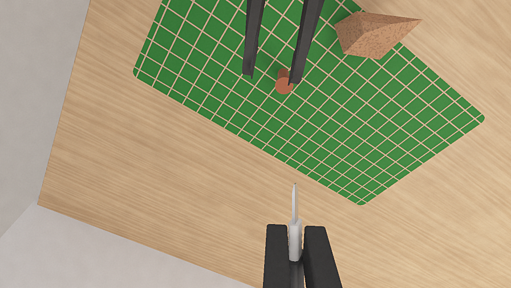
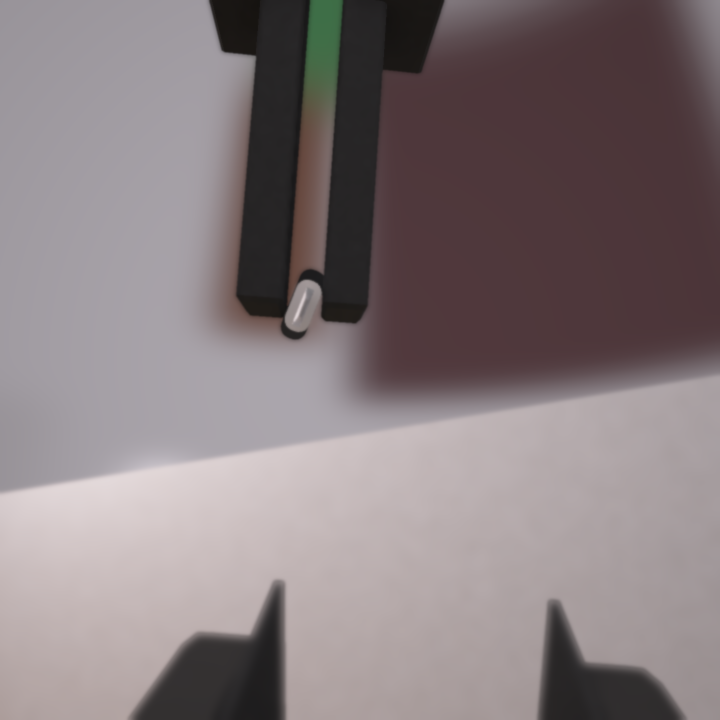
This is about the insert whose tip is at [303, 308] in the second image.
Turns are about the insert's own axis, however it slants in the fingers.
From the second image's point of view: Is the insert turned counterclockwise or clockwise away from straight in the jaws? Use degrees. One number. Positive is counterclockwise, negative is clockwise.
-18
